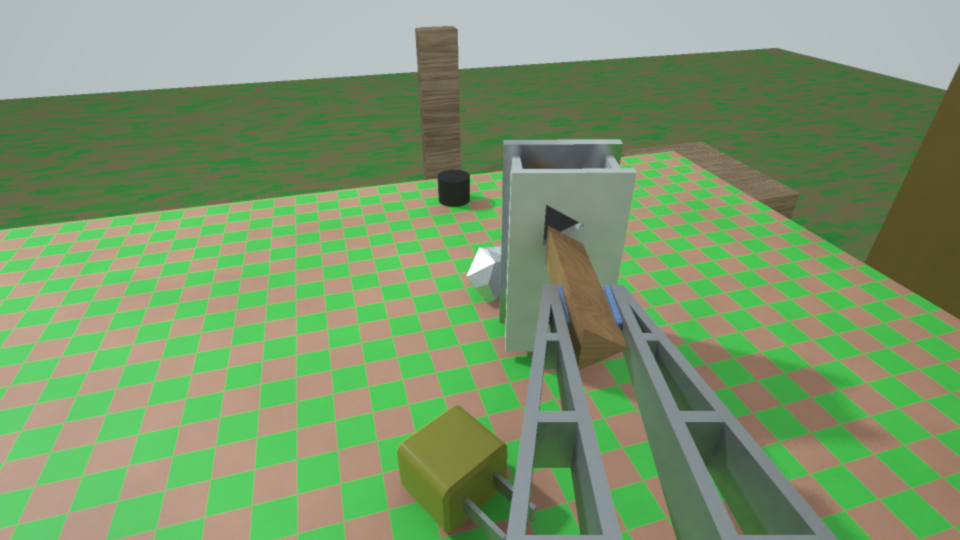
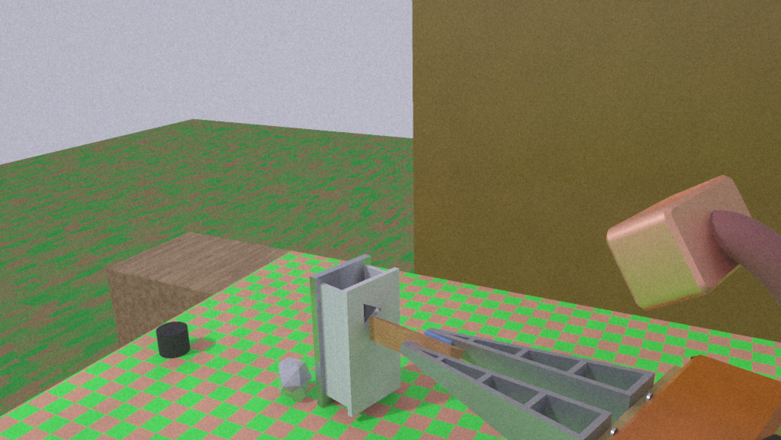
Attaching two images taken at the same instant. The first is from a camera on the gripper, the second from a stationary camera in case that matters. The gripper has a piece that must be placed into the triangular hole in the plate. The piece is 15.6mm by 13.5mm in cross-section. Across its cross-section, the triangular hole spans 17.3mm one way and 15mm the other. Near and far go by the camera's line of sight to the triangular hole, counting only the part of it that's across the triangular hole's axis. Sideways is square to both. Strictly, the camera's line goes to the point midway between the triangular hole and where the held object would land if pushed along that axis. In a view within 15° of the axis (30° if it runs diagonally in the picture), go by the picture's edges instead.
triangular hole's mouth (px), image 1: [557, 225]
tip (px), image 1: [558, 244]
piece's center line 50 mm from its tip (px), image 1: [589, 331]
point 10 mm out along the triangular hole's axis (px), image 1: [561, 239]
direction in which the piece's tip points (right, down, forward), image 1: [-0.06, -0.54, 0.84]
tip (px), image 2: [374, 325]
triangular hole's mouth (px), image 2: [370, 314]
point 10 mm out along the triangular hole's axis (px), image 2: [382, 319]
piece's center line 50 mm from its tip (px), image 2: [443, 352]
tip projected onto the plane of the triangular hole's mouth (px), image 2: [370, 323]
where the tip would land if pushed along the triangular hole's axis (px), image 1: [557, 239]
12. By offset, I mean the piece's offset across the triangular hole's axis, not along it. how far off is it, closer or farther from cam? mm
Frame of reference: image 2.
farther, 3.8 mm
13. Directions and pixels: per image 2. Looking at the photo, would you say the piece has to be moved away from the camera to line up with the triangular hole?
No
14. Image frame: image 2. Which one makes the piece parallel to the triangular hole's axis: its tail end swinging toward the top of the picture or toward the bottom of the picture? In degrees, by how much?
down, 1 degree
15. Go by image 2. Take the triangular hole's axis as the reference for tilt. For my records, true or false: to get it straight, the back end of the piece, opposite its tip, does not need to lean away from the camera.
True
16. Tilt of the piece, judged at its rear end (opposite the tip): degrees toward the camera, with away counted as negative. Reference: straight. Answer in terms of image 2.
-2°
